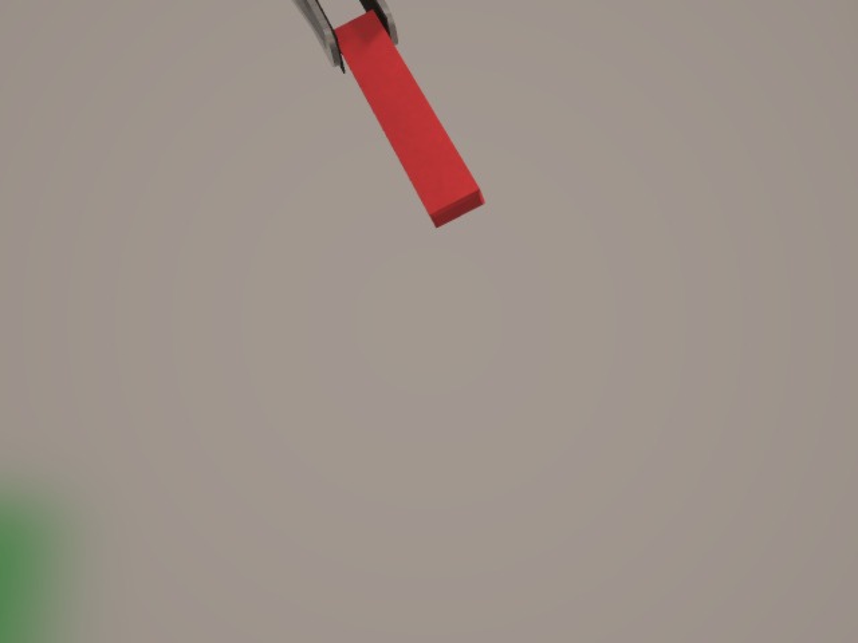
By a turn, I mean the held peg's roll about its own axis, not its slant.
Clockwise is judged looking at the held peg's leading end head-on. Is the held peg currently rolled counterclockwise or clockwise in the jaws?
Counterclockwise
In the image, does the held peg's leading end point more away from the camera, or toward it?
Toward
